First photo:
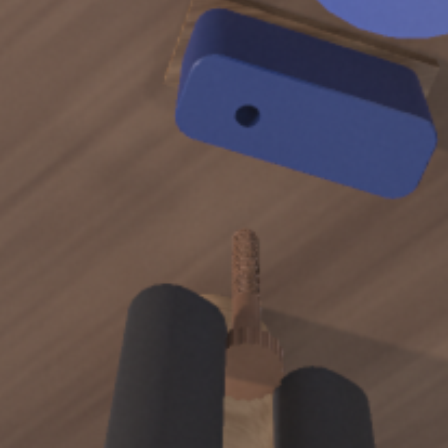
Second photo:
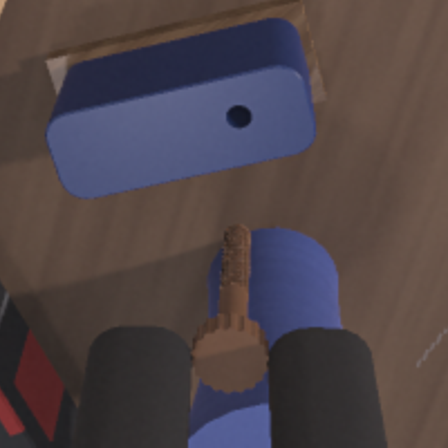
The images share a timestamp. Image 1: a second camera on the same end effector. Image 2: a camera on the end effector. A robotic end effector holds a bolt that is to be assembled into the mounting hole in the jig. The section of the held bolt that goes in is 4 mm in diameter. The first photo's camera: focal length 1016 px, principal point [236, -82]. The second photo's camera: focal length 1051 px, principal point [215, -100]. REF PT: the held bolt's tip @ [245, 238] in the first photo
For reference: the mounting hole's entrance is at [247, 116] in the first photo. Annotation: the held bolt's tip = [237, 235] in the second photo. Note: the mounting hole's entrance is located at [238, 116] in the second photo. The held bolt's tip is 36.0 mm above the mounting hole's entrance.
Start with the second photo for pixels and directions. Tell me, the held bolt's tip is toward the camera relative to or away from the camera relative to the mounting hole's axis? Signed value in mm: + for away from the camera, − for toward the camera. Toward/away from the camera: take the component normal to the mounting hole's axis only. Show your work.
The second photo: tip at [237, 235], mounting hole at [238, 116]
The first photo: tip at [245, 238], mounting hole at [247, 116]
Let g be the gap along the axis, d the offset away from the second photo's camera, and s the offset to the right in the second photo
s ≈ 0.0 mm
In the second photo it looks 17.0 mm out along the axis: 0.49 g + 0.87 d = 17.0
In the first photo it looks 18.2 mm out along the axis: 0.5 g - 0.72 d - 0.49 s = 18.2
Solving: g = 35.6 mm, d = -0.5 mm
Answer: -0.5
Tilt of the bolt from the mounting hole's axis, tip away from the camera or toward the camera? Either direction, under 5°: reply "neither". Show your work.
Tip at [237, 235]
20 mm back along its center line: [231, 326]
If it were straight, that would be at [236, 329]
The difference has a component of 2.6 px toward the camera
At about 6.47 px/mm, that's 2.6 / 6.47 = 0.4 mm
Its tail end leans asin(0.4 / 20) = 1° that way, so its tip points away from the camera
Answer: neither
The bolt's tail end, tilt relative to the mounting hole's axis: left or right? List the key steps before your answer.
Tip at [237, 235]
20 mm back along its center line: [231, 326]
If it were straight, that would be at [236, 329]
The difference has a component of 4.4 px left
At about 7.78 px/mm, that's 4.4 / 7.78 = 0.6 mm
Its tail end leans asin(0.6 / 20) = 2° that way, so its tip points right
Answer: Left
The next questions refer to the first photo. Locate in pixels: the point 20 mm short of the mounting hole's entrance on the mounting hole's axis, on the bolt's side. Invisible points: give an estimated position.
[247, 176]
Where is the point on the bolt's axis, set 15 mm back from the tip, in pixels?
[246, 308]
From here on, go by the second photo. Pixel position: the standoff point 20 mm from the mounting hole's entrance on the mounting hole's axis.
[238, 178]
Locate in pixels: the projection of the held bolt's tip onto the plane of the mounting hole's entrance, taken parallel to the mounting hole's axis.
[239, 113]
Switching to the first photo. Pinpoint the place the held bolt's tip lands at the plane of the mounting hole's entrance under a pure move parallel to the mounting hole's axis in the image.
[245, 118]
